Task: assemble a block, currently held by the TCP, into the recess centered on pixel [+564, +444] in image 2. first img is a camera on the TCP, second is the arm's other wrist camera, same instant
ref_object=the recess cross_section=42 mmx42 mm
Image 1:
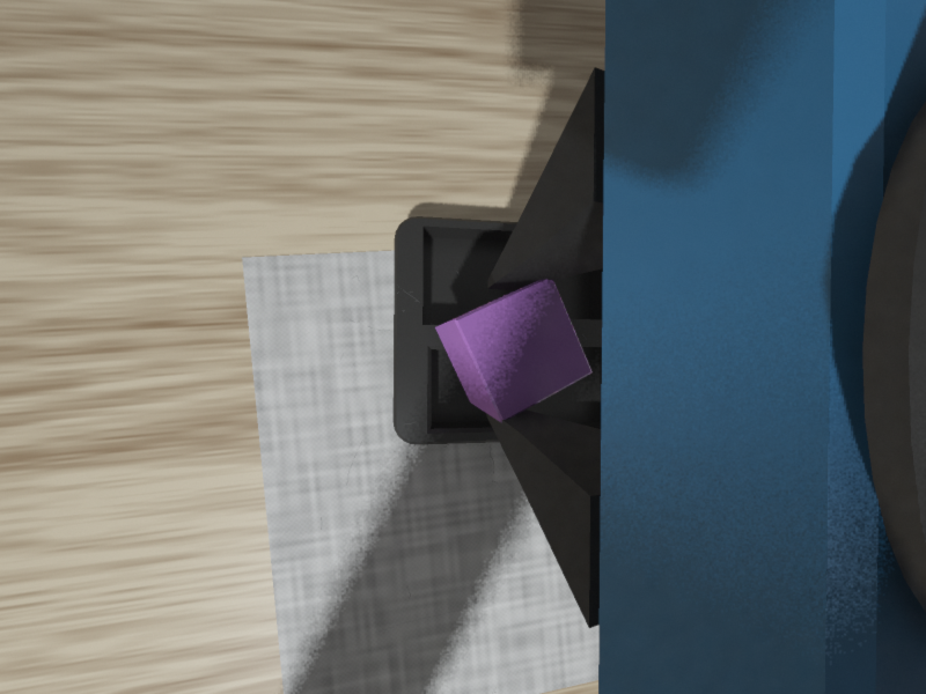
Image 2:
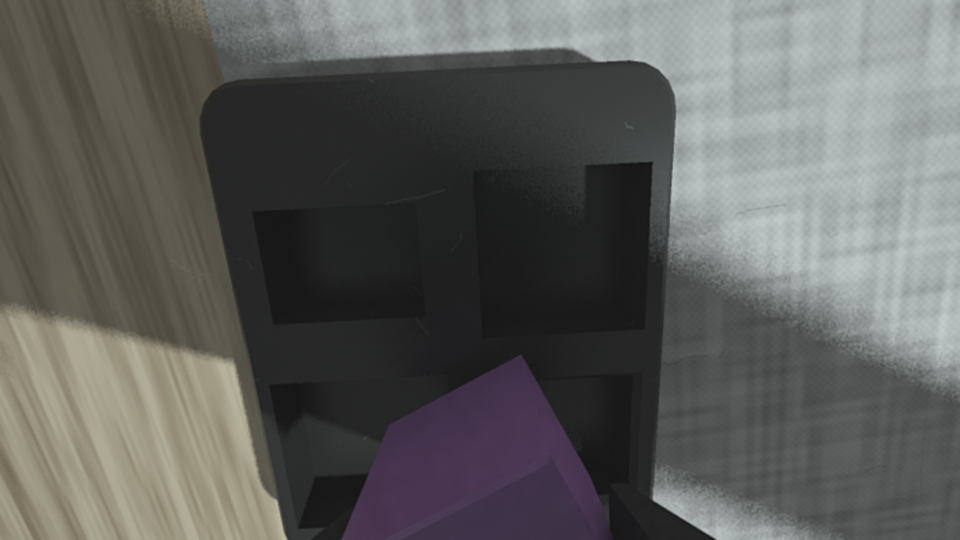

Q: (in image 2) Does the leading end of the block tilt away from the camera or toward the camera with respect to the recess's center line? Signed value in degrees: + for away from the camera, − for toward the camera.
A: +6

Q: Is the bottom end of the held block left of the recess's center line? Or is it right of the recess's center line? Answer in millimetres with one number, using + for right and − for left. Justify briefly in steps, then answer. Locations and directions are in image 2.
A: Leading end at (490, 449), recess at (564, 444)
Gap along the axis ≈ 9.9 mm
Pushed straight in, it lands at (489, 427)
Its miss has a component of 70.0 px left
Scale that way ≈ 3.31 px/mm
Offset = 70.0 / 3.31 = 21.1 mm
Final answer: -21.1

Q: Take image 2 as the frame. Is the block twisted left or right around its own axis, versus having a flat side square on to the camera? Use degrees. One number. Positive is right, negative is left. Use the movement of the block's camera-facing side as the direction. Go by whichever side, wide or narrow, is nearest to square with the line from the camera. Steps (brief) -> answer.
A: Across its leading end, its midline runs from (429, 481) to (553, 417)
Square to the camera, that would run from (420, 453) to (561, 445)
So it's rolled about 26° left
Final answer: -26

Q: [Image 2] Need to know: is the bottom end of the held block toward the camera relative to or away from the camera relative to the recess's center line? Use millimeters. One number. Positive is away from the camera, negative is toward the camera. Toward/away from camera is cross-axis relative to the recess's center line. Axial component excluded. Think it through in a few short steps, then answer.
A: Leading end at (490, 449), recess at (564, 444)
Gap along the axis ≈ 9.9 mm
Pushed straight in, it lands at (489, 427)
Its miss has a component of 29.1 px toward the camera
Scale that way ≈ 2.87 px/mm
Offset = 29.1 / 2.87 = 10.1 mm
Final answer: -10.1

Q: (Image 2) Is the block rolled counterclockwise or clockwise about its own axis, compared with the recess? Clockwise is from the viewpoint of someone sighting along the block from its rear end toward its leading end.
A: counterclockwise

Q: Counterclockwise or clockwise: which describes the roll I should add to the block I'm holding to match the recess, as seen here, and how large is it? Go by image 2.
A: Clockwise, 26°.

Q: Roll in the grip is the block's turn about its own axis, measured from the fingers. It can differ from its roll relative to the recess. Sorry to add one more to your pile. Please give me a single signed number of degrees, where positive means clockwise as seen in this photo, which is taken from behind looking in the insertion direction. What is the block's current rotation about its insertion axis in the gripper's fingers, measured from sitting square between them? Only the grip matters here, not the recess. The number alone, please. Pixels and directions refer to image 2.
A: -26

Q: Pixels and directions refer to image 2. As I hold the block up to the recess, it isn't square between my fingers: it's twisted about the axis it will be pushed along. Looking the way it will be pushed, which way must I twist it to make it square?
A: Clockwise
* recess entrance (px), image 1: (471, 389)
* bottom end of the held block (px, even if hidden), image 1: (488, 347)
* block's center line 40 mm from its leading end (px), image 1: (518, 347)
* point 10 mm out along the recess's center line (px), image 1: (473, 391)
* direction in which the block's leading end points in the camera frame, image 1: [-0.24, -0.01, 0.97]
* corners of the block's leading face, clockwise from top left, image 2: (394, 424), (519, 357), (585, 473), (463, 535)
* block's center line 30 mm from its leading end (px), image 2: (494, 529)
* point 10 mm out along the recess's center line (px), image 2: (570, 467)
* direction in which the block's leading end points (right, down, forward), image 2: [-0.02, -0.15, 0.99]
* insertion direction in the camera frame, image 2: [-0.02, -0.26, 0.97]
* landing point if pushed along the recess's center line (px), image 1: (485, 347)

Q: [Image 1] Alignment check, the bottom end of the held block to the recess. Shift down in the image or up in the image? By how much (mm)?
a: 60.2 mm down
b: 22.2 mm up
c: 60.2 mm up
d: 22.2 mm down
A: d

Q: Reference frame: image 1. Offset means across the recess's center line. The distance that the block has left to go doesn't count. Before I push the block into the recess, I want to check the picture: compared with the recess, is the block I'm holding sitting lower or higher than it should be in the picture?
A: higher

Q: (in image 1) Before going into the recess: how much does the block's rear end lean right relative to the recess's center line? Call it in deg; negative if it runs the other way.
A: +6

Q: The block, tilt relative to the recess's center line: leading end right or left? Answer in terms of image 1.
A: left
